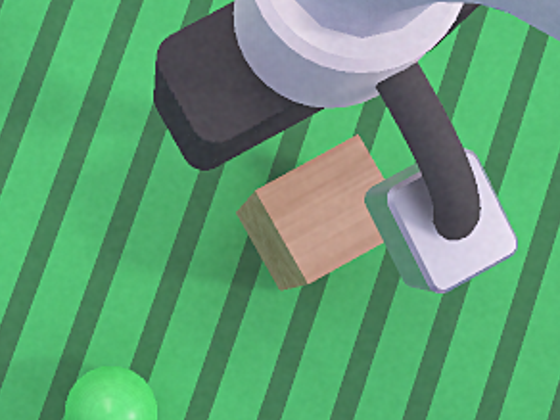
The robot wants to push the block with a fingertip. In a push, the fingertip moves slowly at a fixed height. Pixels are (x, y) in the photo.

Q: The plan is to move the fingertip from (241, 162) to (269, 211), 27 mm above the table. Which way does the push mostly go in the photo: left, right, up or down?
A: down

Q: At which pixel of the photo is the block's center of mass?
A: (315, 219)

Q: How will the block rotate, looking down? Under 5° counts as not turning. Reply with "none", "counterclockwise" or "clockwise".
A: counterclockwise
